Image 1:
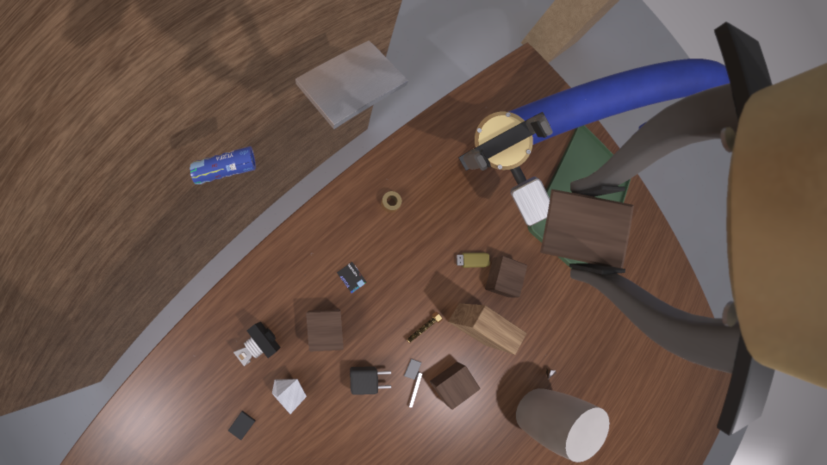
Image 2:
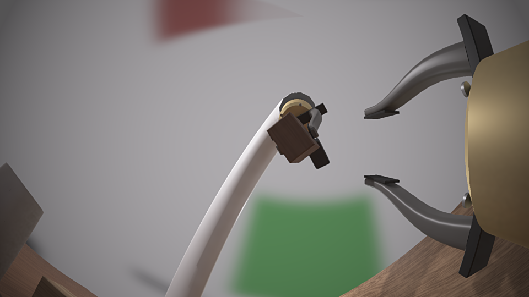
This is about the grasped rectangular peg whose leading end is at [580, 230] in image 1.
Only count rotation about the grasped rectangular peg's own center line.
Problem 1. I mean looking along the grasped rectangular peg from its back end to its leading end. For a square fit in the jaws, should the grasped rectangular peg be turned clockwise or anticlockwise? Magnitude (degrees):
Anticlockwise, 10.9°
